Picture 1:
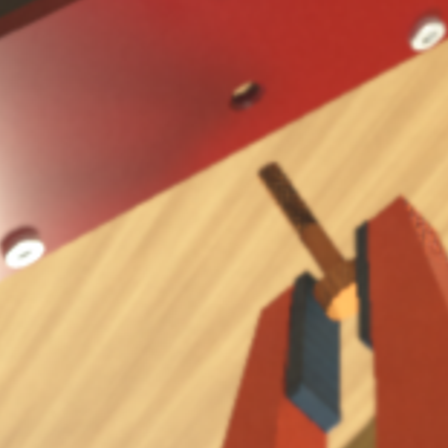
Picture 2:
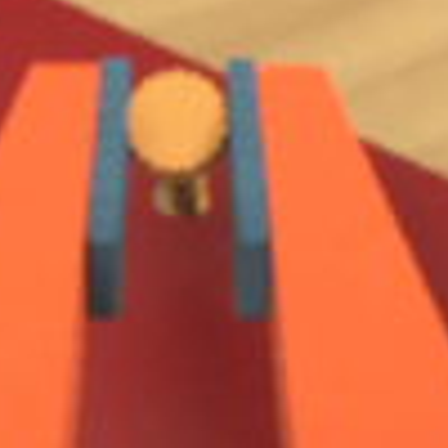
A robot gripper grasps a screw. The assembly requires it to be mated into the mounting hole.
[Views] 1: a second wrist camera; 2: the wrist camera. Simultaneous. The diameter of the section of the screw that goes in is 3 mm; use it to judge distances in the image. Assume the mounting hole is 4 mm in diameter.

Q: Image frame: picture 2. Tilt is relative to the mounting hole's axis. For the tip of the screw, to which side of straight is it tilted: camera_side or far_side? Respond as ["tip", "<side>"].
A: ["tip", "far_side"]
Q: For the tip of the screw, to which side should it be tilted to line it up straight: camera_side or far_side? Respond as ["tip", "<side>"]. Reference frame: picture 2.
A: ["tip", "camera_side"]
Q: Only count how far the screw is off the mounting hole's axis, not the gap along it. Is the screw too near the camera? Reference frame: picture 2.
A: Yes
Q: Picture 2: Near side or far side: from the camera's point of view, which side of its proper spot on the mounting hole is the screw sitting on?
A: Near side
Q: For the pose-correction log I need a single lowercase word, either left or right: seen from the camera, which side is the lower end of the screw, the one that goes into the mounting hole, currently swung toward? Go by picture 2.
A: right
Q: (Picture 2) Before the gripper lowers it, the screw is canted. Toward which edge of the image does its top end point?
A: Left
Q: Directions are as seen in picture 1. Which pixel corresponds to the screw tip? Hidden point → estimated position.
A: (267, 170)
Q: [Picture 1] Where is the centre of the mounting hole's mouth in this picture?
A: (247, 96)
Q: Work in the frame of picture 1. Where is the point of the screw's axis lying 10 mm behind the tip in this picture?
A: (311, 234)
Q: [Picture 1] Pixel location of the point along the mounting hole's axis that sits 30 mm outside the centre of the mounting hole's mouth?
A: (373, 291)
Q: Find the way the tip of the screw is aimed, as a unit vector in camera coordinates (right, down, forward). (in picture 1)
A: [-0.54, -0.73, 0.42]
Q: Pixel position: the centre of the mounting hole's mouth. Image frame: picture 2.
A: (175, 190)
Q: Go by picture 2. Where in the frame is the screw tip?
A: (189, 200)
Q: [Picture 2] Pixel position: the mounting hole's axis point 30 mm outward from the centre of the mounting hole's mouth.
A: (175, 43)
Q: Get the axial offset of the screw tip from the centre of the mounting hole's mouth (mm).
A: 12
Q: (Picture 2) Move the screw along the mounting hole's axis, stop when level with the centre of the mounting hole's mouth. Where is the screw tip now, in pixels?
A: (188, 252)
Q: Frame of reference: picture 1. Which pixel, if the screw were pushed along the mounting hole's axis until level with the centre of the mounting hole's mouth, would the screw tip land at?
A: (217, 91)
